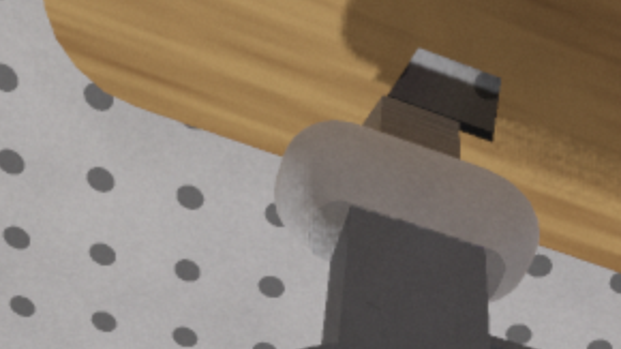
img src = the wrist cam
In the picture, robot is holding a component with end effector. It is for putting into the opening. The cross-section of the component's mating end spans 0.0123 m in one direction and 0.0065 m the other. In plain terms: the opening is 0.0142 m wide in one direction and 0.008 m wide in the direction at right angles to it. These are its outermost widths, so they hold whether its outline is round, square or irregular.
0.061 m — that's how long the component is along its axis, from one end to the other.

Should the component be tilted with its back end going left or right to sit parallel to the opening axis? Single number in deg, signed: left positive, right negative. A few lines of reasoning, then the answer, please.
Leading end at (411, 132)
30 mm back along its center line: (406, 289)
If it were straight, that would be at (382, 286)
The difference has a component of 24.6 px right
At about 10.63 px/mm, that's 24.6 / 10.63 = 2.3 mm
Its back end leans asin(2.3 / 30) = 4° that way, so its leading end points left
=> 4
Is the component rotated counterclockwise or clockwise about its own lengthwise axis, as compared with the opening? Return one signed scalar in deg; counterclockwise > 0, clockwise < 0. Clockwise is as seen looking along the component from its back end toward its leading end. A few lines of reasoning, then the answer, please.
Across its leading end, its midline runs from (362, 115) to (458, 149)
Matched to the opening, that would run from (361, 117) to (459, 147)
So it's rolled about 2° clockwise
=> -2
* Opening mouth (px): (448, 93)
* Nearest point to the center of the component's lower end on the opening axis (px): (442, 135)
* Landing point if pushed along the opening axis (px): (418, 90)
